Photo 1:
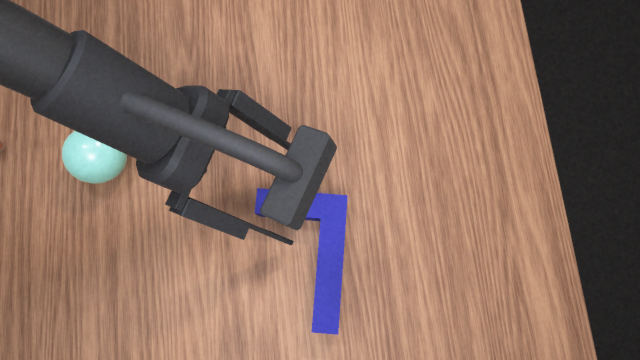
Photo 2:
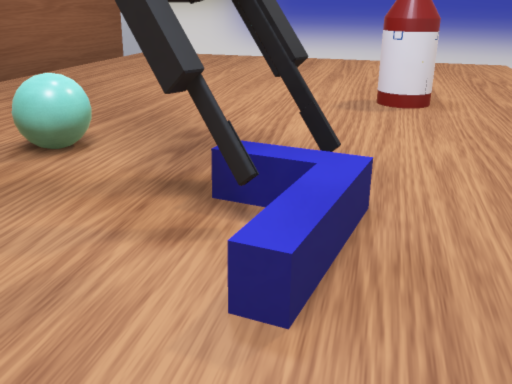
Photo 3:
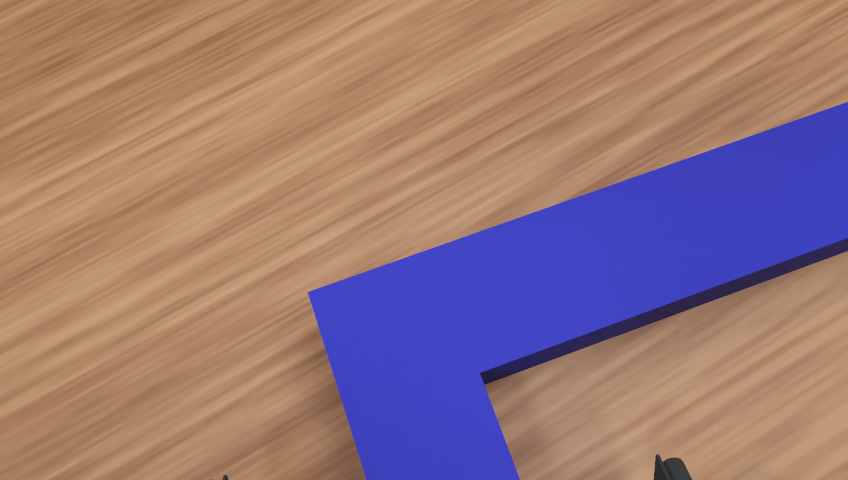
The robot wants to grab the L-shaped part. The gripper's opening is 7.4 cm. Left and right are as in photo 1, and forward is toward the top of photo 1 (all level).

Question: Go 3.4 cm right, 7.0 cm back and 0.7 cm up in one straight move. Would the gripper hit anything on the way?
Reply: Yes.
